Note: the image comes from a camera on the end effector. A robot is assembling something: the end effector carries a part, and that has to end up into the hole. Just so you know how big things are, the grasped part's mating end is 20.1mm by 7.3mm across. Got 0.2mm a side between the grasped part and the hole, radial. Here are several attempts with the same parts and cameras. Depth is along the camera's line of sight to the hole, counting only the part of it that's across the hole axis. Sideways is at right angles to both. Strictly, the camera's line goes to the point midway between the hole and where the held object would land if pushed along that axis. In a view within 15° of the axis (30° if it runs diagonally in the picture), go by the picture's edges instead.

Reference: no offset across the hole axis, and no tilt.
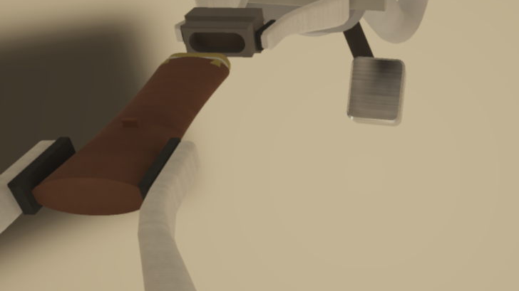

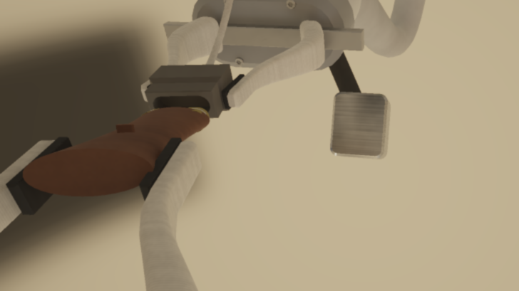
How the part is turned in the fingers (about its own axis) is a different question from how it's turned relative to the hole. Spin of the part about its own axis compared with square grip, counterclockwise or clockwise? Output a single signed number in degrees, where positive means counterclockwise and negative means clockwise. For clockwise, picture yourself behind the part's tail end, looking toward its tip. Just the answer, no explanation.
+1

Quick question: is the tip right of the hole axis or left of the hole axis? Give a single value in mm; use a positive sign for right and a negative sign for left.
+1.8

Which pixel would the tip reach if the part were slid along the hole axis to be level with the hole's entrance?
(188, 105)
